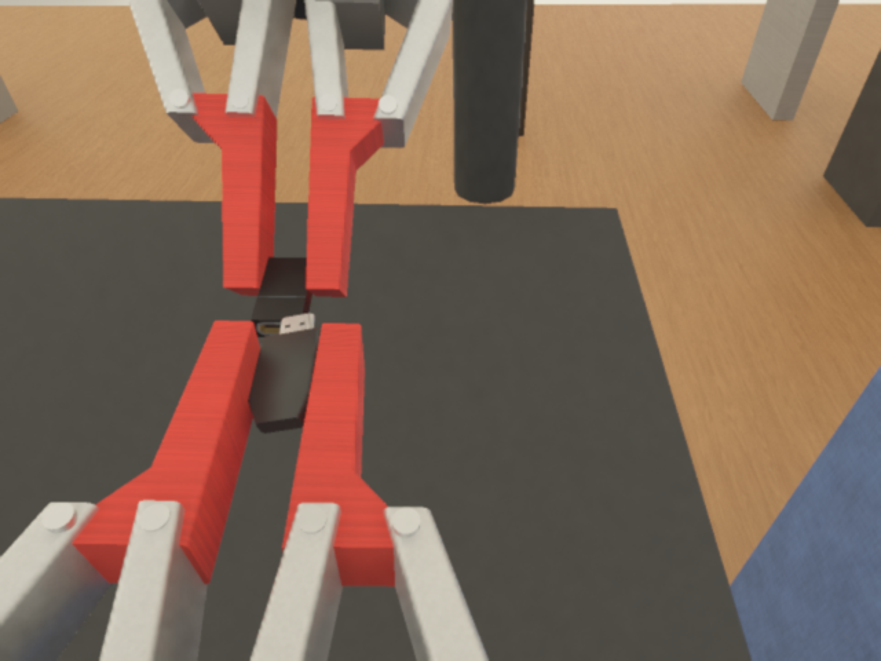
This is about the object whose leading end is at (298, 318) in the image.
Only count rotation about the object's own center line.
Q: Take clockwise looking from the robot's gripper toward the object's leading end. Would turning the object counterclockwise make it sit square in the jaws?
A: no
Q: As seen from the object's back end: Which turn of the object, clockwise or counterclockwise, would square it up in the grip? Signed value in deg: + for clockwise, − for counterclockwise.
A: 14
